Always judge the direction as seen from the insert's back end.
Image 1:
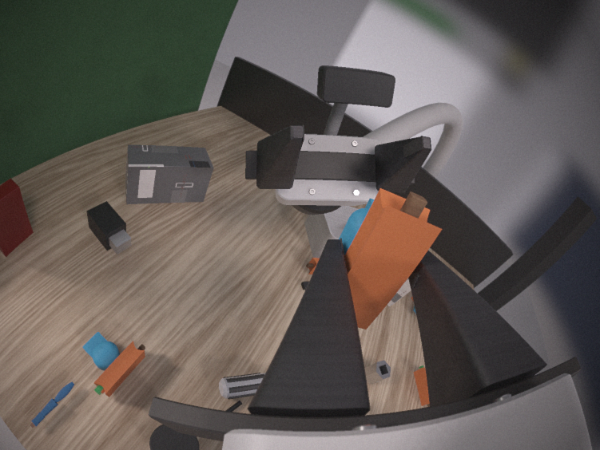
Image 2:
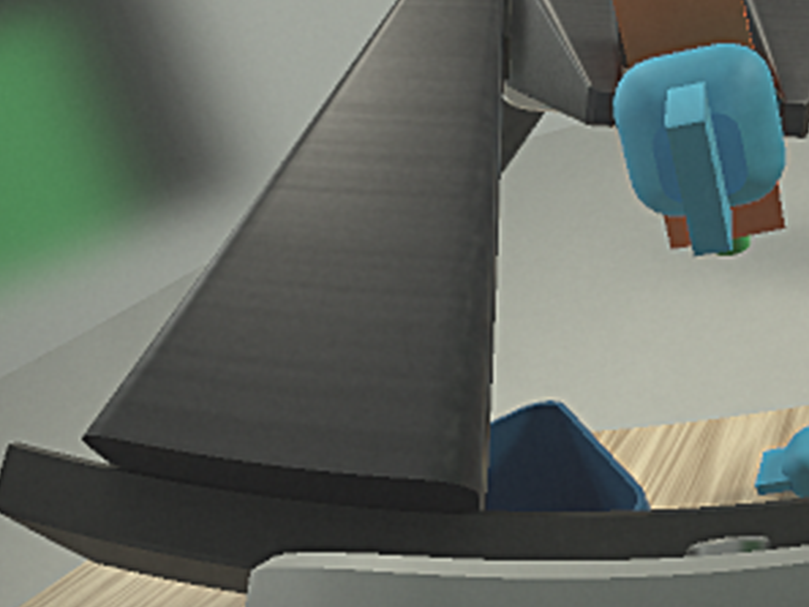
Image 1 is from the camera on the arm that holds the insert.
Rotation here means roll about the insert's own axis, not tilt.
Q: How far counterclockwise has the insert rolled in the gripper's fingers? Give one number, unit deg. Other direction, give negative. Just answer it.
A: -19

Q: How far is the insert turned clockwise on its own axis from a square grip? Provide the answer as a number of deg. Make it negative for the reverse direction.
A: 19

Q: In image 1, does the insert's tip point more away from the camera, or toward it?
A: Away
